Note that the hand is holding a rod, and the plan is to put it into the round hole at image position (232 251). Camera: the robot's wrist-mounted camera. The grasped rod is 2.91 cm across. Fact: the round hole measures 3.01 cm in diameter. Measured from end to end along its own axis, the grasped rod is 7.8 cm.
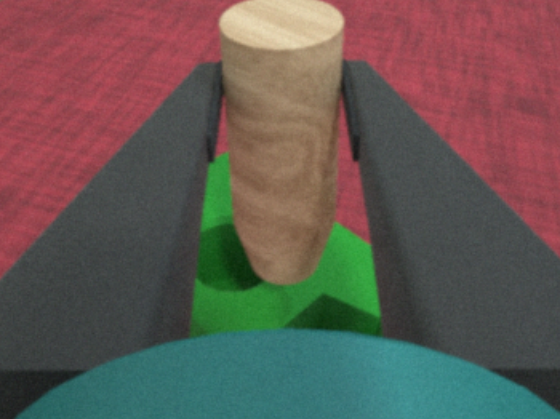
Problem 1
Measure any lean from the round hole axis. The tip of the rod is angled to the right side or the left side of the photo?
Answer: It is angled to the right side.

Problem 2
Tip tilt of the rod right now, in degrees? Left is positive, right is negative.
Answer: -5°

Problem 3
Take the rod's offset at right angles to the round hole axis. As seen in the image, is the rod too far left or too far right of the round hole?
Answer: Too far right

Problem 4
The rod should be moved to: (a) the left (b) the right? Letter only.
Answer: a

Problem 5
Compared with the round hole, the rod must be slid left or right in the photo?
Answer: Left

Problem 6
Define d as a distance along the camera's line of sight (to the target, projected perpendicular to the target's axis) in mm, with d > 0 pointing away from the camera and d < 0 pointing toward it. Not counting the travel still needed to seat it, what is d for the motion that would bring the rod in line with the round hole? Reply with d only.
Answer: 15.4
